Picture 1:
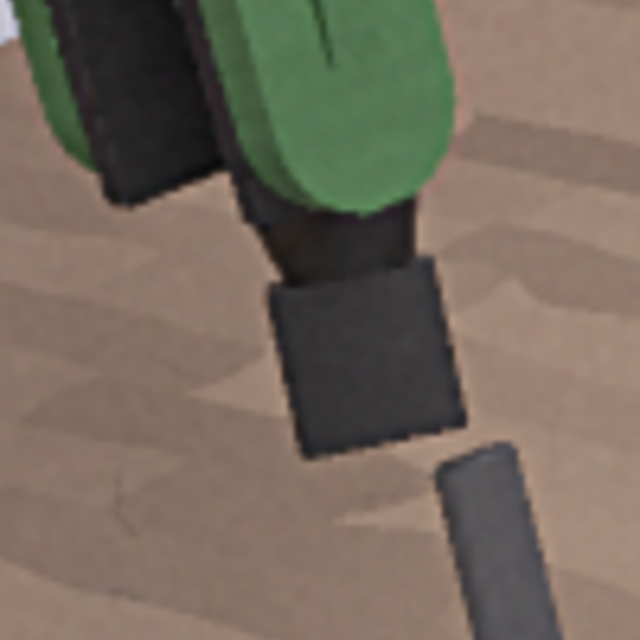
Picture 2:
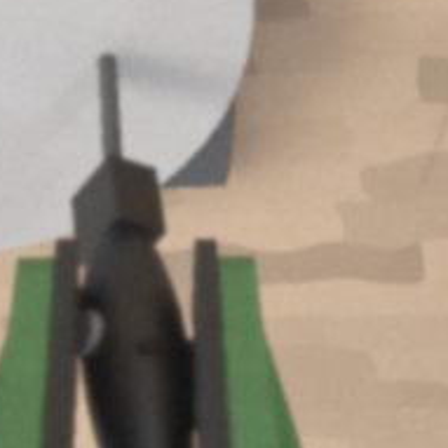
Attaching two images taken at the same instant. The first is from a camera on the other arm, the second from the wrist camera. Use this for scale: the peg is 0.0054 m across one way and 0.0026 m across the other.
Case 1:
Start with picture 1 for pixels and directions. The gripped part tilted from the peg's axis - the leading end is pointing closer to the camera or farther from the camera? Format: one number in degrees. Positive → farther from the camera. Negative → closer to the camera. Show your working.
If it were straight, the gripped part would be seen about 77° from end-on
It's seen about 83° from end-on
Its back end leans 83 - 77 = 6° farther from the camera, so its leading end points closer to the camera
Answer: -6
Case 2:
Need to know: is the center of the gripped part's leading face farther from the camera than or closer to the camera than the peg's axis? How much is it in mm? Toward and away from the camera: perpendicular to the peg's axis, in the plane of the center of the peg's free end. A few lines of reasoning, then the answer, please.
Picture 1: leading end at (385, 438), peg at (473, 454)
Picture 2: leading end at (113, 182), peg at (114, 196)
Let g be the gap along the axis, d the offset away from picture 1's camera, and s the offset to the right in picture 1
s ≈ -4.5 mm
In picture 1 it looks 2.0 mm out along the axis: 0.97 g + 0.23 d = 2.0
In picture 2 it looks -0.1 mm across the axis (right is positive): 0.85 d - 0.53 s = -0.1
Solving: g = 2.8 mm, d = -2.9 mm
Answer: closer, 2.9 mm
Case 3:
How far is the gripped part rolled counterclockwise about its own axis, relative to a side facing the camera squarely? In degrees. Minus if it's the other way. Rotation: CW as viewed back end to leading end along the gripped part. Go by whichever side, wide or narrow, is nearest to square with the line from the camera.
-1
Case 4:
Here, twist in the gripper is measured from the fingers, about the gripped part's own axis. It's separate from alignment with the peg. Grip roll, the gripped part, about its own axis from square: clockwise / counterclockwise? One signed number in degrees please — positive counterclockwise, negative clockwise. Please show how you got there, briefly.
Across its leading end, its midline runs from (301, 455) to (468, 420)
Square in the fingers, that would run from (313, 458) to (455, 417)
So it's rolled about 32° clockwise
Answer: -32
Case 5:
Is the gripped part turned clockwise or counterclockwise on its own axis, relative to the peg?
clockwise
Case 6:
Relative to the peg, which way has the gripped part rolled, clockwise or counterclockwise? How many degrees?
clockwise, 31°
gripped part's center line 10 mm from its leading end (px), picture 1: (347, 264)
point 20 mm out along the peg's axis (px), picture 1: (390, 116)
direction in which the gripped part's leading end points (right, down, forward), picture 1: [0.18, 0.97, 0.17]
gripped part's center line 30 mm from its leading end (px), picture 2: (142, 412)
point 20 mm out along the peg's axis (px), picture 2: (121, 330)
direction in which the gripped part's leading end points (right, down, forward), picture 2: [-0.13, -0.74, 0.66]
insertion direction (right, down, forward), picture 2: [-0.07, -0.69, 0.72]
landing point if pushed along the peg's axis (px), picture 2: (112, 165)
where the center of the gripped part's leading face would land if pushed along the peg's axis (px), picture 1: (396, 484)
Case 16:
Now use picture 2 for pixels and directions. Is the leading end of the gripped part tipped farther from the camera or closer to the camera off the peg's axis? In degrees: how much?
closer, 4°
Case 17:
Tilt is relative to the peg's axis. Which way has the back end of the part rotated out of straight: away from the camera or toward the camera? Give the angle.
Away from the camera, 4°
